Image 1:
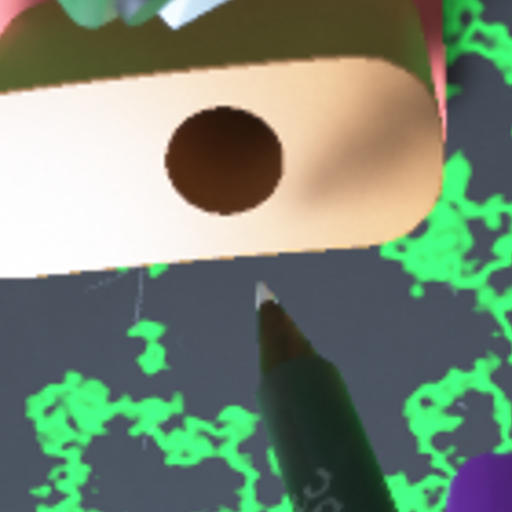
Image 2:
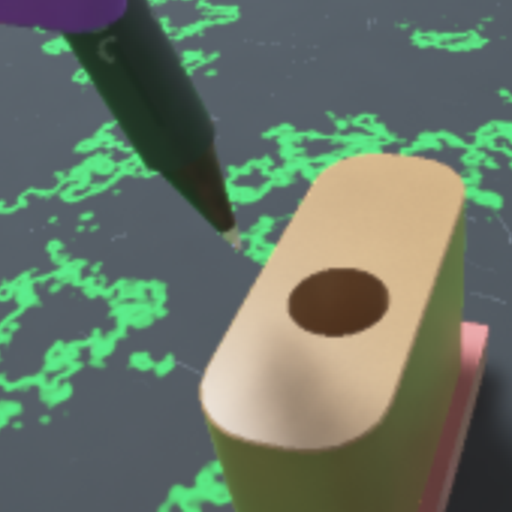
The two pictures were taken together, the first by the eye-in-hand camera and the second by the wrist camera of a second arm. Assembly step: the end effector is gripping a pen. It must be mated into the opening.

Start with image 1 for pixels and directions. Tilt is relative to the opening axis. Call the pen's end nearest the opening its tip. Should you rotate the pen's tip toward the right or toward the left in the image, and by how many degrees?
Toward the right, 15°

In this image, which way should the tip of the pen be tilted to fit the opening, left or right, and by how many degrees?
Right, 15 degrees

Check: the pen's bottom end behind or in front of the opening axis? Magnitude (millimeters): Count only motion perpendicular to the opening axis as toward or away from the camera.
12 mm behind

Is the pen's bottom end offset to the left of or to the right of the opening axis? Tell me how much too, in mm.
7 mm right

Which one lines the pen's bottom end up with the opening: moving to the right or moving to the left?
left

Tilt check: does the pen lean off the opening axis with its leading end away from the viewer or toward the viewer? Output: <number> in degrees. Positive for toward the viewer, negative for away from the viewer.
4

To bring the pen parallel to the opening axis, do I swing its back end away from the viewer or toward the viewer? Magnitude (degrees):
4° toward
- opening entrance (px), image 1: [224, 161]
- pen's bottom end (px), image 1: [259, 284]
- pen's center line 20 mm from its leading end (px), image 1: [295, 379]
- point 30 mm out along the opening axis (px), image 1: [205, 266]
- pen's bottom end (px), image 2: [239, 248]
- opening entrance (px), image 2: [338, 300]
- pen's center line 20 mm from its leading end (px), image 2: [185, 155]
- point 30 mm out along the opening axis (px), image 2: [320, 133]
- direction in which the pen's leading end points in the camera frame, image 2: [0.26, 0.50, 0.83]
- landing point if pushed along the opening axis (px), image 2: [251, 305]
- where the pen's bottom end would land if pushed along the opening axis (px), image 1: [263, 245]
